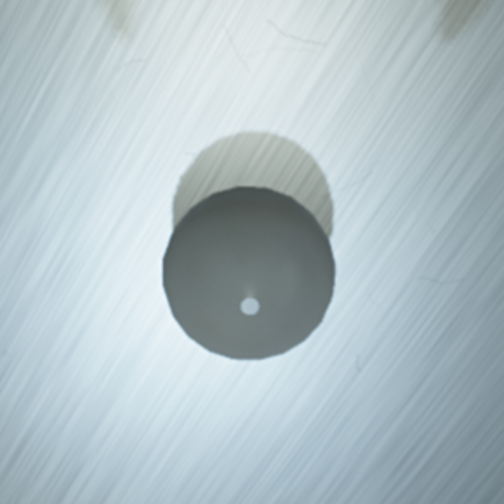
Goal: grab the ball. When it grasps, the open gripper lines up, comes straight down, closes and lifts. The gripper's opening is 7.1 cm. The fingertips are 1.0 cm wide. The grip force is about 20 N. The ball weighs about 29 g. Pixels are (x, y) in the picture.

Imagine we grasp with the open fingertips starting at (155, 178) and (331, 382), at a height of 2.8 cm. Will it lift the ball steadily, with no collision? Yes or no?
Yes
